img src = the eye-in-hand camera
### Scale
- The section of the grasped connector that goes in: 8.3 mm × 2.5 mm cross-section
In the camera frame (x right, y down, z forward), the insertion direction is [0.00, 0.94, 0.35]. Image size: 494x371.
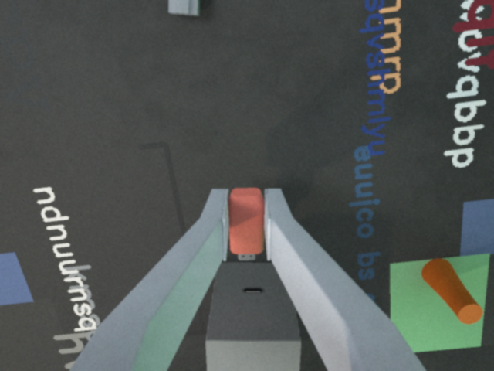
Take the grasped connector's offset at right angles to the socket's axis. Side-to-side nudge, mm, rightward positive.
3 mm
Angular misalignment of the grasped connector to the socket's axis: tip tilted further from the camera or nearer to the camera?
further
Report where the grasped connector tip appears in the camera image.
x=247, y=258
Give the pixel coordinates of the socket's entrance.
x=253, y=290
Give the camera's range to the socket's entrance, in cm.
19.5 cm
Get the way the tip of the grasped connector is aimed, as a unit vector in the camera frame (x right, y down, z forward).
[0.01, 0.76, 0.65]
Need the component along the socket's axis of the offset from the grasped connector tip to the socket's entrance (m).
0.016
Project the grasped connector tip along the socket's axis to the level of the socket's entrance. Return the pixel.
x=247, y=287
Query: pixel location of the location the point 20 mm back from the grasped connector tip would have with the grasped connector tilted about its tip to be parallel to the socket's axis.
x=246, y=219
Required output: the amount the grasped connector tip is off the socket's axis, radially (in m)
0.003
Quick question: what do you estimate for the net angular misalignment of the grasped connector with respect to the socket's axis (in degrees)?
20.3
